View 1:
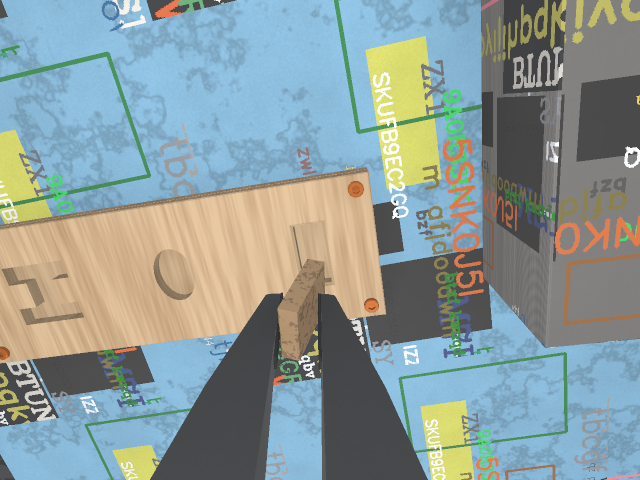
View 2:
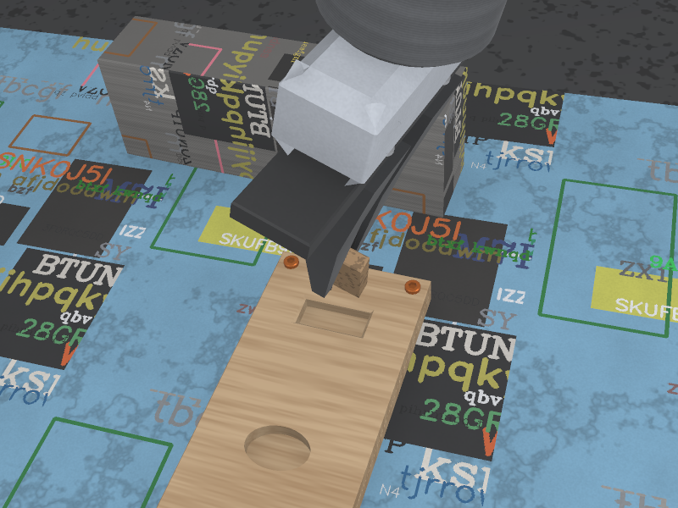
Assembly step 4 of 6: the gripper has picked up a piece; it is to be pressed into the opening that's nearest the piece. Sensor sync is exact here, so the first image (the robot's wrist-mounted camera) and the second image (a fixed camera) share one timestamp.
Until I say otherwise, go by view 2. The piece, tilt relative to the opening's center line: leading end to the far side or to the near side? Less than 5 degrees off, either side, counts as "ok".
Far side
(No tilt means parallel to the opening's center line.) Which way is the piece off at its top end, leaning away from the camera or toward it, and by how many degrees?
Toward the camera, 21°
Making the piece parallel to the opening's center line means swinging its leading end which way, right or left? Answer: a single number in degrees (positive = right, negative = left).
2
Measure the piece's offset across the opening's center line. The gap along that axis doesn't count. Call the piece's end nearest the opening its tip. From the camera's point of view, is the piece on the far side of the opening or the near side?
The far side
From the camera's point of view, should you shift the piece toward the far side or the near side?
The near side
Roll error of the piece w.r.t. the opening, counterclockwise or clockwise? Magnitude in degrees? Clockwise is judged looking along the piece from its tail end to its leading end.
Clockwise, 11 degrees
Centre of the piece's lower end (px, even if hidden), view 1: (317, 282)
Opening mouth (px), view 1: (312, 255)
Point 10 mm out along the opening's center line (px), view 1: (311, 265)
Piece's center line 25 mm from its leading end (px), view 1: (290, 333)
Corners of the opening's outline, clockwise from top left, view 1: (292, 227), (321, 223), (331, 282), (303, 286)
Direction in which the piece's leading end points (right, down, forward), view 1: [0.31, -0.52, 0.80]
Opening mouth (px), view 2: (332, 315)
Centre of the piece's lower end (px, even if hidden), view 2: (337, 278)
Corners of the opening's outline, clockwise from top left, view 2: (305, 297), (370, 311), (361, 335), (295, 320)
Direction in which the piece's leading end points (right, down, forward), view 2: [-0.01, 0.36, 0.93]
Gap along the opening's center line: 19.5 mm
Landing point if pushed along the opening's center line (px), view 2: (341, 313)
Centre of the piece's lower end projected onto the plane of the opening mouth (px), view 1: (318, 261)
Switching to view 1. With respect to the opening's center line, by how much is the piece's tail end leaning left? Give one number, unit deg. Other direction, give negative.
15
